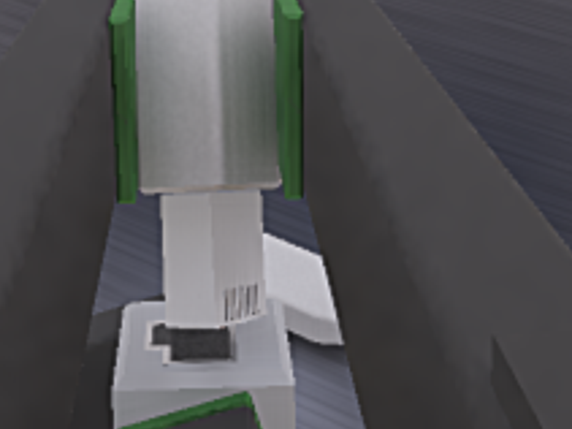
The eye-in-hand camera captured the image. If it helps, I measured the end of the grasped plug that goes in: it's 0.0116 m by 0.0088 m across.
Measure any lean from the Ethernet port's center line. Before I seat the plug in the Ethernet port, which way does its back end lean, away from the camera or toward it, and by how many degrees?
Away from the camera, by 21 degrees.
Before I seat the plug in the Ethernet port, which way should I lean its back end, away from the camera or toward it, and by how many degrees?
Toward the camera, by 21 degrees.
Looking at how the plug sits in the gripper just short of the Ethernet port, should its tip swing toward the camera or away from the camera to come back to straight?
Its tip should swing 21° away from the camera.
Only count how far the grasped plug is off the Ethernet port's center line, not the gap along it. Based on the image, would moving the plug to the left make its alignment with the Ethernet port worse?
No
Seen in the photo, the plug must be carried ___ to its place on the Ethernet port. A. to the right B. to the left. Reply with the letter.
B
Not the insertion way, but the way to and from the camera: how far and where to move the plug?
3 mm farther from the camera
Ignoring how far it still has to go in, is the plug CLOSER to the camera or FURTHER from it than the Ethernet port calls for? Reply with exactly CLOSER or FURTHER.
CLOSER
